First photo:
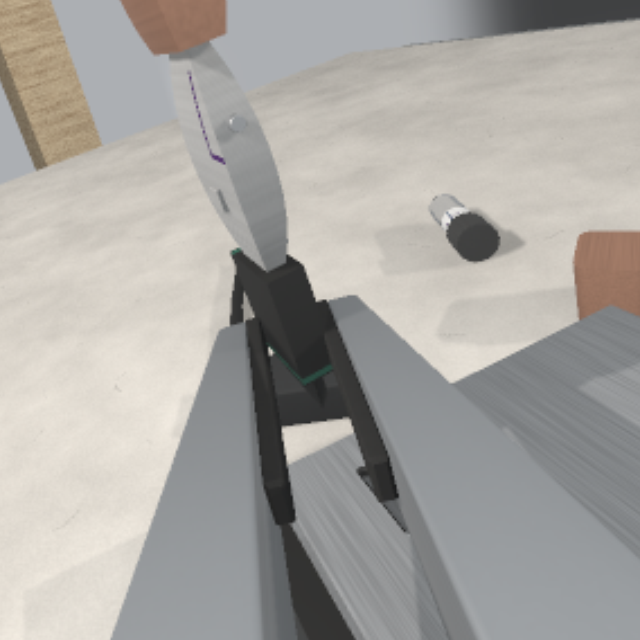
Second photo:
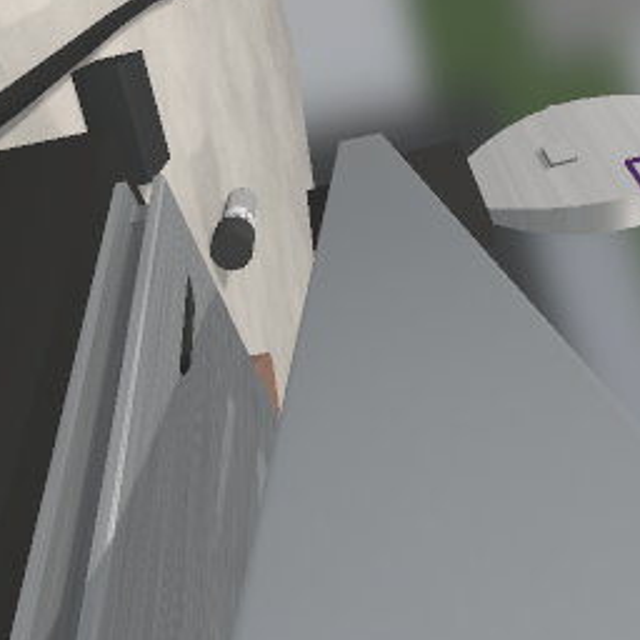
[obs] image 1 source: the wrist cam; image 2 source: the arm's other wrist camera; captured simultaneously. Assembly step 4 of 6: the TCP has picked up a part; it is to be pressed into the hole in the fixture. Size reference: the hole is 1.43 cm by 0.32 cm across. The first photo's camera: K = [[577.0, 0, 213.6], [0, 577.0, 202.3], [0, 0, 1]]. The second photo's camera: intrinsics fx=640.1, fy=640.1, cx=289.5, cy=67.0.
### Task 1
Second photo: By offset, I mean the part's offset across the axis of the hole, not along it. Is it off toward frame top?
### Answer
Yes
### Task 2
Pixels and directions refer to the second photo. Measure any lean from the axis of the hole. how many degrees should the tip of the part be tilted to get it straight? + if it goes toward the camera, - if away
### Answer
+2.8°
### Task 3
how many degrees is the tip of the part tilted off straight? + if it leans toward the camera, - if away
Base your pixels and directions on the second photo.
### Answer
-2.8°
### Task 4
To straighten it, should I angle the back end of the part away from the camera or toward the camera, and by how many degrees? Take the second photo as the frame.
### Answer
Away from the camera, 2.8 degrees
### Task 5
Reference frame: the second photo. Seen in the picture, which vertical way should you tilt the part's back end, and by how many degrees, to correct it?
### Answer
Down, 2.4°
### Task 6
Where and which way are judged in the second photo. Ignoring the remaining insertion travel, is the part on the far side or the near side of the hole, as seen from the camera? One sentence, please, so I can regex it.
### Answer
It is on the far side.
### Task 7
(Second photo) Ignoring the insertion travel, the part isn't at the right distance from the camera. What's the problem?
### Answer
It's too far from the camera.
